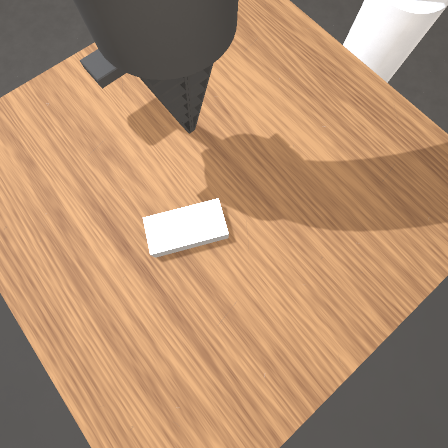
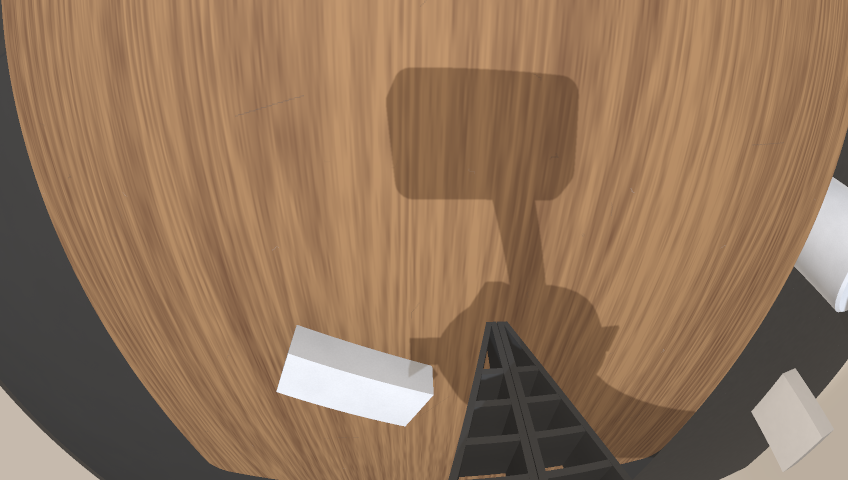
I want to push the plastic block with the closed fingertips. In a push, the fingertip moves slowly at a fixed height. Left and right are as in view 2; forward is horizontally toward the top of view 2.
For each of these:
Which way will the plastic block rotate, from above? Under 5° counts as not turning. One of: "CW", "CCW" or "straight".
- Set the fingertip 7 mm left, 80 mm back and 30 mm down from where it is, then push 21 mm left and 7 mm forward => straight
